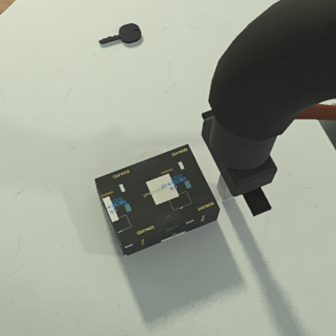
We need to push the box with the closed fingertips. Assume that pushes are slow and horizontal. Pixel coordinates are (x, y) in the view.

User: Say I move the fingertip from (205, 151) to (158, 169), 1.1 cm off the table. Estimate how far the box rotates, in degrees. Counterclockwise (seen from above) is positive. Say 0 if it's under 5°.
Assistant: 20
